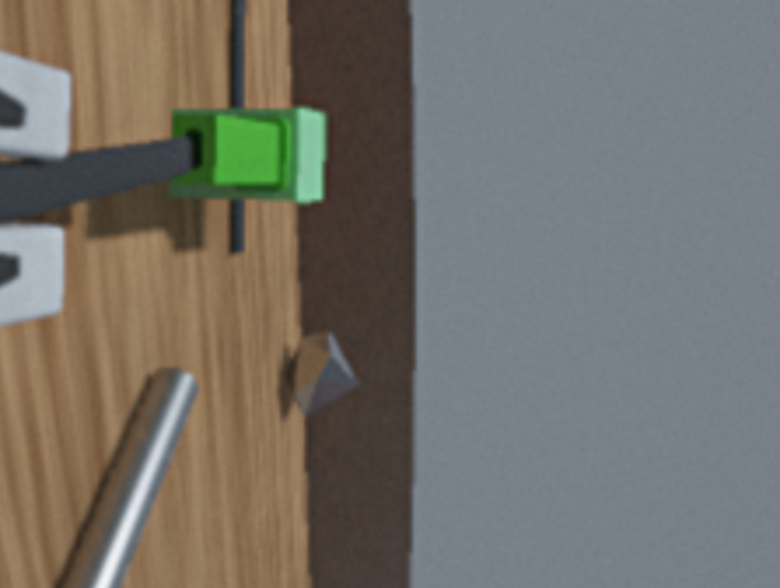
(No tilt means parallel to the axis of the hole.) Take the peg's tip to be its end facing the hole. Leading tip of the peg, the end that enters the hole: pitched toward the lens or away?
Away
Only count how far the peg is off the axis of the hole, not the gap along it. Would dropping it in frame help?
No
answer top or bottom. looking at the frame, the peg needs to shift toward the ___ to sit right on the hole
top
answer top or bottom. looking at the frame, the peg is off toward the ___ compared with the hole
bottom
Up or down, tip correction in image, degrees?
Down 4°
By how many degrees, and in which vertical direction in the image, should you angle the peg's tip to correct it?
4° down
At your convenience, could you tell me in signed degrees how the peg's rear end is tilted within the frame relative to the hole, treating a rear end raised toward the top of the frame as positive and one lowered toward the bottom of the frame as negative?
-4°
